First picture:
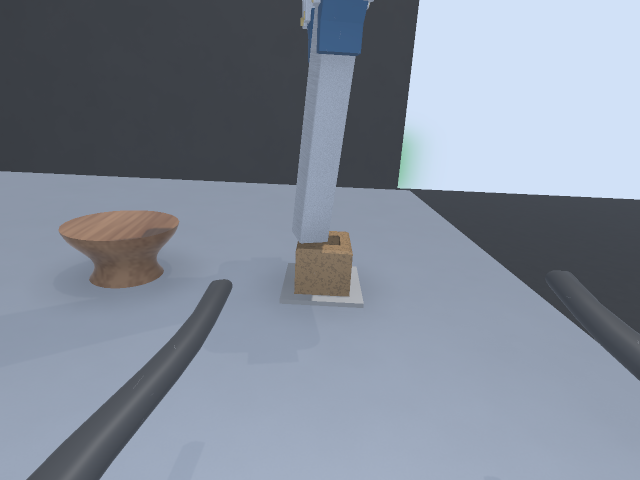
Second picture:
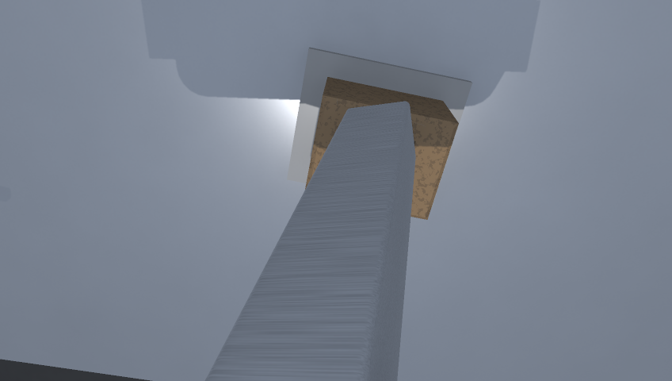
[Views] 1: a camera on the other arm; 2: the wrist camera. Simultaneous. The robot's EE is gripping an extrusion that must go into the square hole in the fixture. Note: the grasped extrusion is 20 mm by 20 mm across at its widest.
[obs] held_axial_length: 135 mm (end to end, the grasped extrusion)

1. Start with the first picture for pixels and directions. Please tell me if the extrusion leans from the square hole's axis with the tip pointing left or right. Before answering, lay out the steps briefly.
Tip at (309, 235)
50 mm back along its center line: (318, 164)
If it were straight, that would be at (312, 161)
The difference has a component of 5.9 px right
At about 1.58 px/mm, that's 5.9 / 1.58 = 3.7 mm
Its back end leans asin(3.7 / 50) = 4° that way, so its tip points left
So: left
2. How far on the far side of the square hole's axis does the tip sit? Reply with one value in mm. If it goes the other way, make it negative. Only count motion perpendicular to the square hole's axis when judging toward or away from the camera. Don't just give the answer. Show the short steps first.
The first picture: tip at (309, 235), square hole at (325, 239)
The second picture: tip at (381, 135), square hole at (377, 163)
Let g be the gap along the axis, d the offset away from the first picture's camera, and s the offset to the right in the first picture
s ≈ -10.8 mm
In the first picture it looks 1.9 mm out along the axis: 0.95 g + 0.31 d + 0.01 s = 1.9
In the second picture it looks 2.3 mm across the axis (right is positive): 0.94 d - 0.34 s = 2.3
Solving: g = 2.6 mm, d = -1.5 mm
So: -1.5
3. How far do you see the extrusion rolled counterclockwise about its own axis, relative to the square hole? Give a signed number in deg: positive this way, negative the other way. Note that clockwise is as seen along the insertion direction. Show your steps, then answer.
Across its tip, its midline runs from (295, 236) to (323, 235)
Matched to the square hole, that would run from (294, 234) to (324, 237)
So it's rolled about 22° counterclockwise
So: +22
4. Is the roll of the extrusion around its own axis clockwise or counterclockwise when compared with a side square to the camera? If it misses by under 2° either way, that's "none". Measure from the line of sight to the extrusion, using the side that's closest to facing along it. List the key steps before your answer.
Across its tip, its midline runs from (295, 236) to (323, 235)
Square to the camera, that would run from (294, 234) to (324, 237)
So it's rolled about 22° counterclockwise
So: counterclockwise
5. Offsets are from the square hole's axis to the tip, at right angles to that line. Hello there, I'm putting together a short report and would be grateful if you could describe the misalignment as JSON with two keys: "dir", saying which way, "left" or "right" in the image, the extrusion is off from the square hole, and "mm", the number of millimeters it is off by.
{"dir": "left", "mm": 10.8}
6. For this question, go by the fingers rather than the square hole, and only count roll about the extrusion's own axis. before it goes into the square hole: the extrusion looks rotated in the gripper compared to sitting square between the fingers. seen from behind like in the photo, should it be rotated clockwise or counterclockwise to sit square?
clockwise
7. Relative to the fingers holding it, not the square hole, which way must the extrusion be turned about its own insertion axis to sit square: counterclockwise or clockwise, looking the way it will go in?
Clockwise
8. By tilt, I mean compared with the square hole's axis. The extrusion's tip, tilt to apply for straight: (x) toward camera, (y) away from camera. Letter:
x
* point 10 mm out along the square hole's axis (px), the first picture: (325, 225)
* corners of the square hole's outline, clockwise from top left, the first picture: (310, 234), (339, 235), (340, 245), (309, 243)
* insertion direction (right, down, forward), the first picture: [-0.05, 0.95, 0.32]
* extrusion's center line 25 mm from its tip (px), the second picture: (372, 167)
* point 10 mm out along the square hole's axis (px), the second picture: (379, 175)
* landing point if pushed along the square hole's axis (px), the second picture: (380, 132)
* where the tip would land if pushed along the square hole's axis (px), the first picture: (309, 239)
